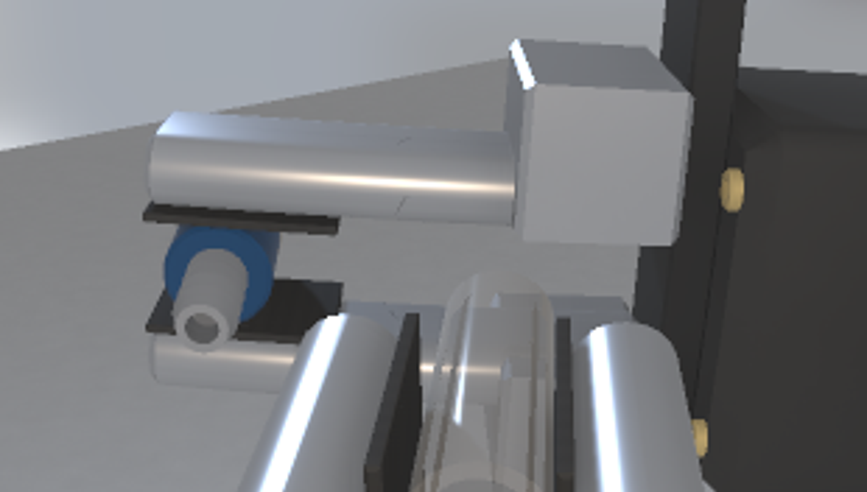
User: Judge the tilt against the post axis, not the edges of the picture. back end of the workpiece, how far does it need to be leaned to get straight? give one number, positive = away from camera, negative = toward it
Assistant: -2°
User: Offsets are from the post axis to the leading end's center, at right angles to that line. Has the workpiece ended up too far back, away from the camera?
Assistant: No
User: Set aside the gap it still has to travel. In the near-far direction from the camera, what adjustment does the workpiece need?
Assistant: Move it farther from the camera.
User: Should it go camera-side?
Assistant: No.
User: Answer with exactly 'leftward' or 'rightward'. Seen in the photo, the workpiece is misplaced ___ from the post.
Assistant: rightward
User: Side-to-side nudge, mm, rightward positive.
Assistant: -32.3 mm
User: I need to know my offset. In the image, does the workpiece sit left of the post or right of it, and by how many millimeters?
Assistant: Right of it, 32.3 mm
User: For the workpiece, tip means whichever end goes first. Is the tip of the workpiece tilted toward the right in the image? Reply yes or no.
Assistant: yes
